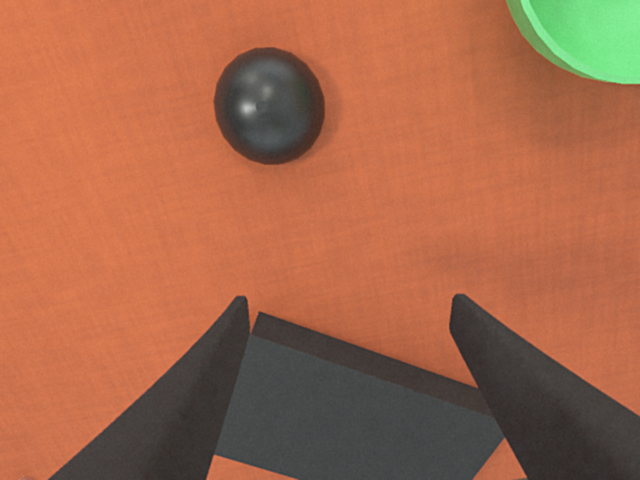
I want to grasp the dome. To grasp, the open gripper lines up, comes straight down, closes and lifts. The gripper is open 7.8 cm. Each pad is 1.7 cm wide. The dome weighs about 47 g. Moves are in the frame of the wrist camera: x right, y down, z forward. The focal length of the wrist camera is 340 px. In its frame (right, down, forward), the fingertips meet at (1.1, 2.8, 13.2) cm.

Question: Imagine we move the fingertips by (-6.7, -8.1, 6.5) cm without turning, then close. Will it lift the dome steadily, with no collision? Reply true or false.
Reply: false

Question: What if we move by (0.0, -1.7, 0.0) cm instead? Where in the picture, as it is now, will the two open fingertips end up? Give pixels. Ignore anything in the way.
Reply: (249, 269) and (450, 267)

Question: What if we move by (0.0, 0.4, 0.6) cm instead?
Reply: (251, 320) and (443, 318)

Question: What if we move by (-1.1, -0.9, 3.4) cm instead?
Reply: (241, 280) and (401, 279)

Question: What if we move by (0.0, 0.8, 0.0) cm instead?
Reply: (249, 335) and (450, 334)
